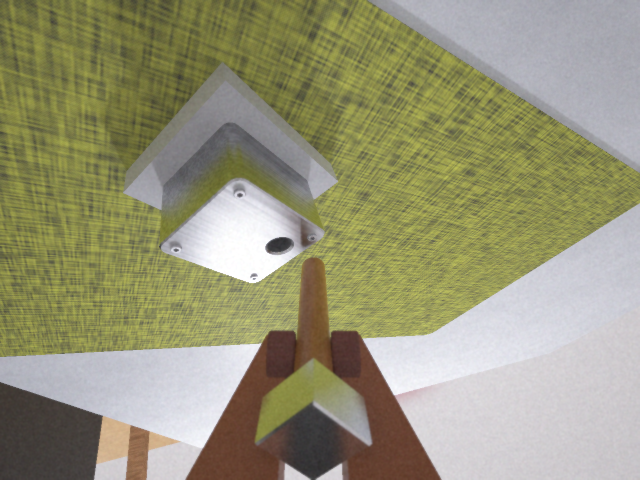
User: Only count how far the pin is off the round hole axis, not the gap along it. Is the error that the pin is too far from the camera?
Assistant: Yes

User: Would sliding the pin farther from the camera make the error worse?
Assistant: Yes

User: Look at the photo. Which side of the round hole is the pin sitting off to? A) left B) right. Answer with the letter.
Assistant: B

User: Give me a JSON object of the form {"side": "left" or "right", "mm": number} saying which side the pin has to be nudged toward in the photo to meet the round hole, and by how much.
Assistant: {"side": "left", "mm": 12.3}

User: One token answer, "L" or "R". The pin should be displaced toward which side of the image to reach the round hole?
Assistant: L

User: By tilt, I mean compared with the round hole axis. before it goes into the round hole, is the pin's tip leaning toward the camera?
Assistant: no

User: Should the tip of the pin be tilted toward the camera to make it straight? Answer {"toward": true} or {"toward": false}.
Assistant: {"toward": true}

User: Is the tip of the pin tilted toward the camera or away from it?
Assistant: away

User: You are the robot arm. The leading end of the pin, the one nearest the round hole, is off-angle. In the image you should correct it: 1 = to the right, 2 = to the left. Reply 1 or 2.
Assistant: 2
